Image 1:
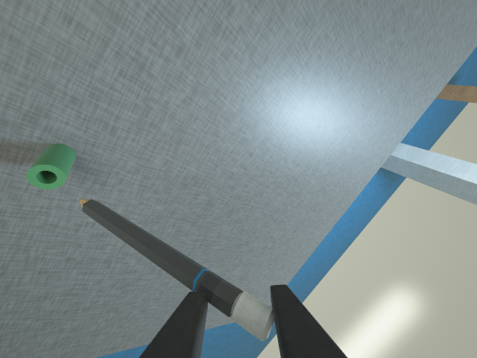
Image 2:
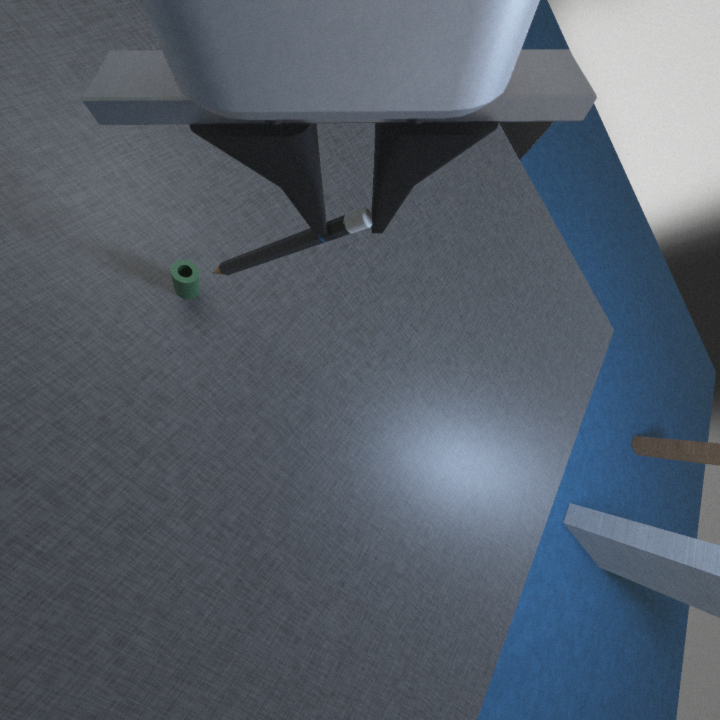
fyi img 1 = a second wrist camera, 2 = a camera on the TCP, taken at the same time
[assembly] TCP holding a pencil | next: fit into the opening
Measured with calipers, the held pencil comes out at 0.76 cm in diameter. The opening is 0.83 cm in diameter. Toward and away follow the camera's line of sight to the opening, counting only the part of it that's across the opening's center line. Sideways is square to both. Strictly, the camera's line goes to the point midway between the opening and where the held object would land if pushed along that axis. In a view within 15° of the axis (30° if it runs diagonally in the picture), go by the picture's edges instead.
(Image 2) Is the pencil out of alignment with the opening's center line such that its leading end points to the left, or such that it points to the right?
left
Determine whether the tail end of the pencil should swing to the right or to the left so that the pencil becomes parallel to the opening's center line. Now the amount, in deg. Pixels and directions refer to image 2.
left, 29 deg
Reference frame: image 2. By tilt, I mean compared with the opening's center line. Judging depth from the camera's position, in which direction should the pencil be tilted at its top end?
Away from the camera's position
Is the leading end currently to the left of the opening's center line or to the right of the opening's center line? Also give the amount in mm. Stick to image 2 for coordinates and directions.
right, 14.9 mm
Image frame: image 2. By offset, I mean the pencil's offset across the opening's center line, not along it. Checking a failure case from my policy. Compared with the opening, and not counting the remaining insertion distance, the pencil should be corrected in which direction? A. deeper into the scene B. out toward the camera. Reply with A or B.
A
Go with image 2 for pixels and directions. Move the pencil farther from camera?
Yes
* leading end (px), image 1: [80, 199]
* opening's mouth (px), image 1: [46, 177]
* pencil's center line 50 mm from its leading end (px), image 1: [138, 238]
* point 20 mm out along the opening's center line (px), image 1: [35, 196]
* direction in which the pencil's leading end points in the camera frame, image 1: [-0.85, -0.26, 0.46]
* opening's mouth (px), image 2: [185, 271]
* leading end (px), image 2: [212, 273]
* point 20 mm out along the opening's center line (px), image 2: [183, 258]
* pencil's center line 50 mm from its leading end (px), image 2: [271, 251]
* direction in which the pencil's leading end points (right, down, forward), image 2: [-0.85, 0.06, 0.52]
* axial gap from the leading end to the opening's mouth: 23.0 mm
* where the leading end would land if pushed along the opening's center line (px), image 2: [211, 286]
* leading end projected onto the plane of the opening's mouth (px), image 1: [85, 178]
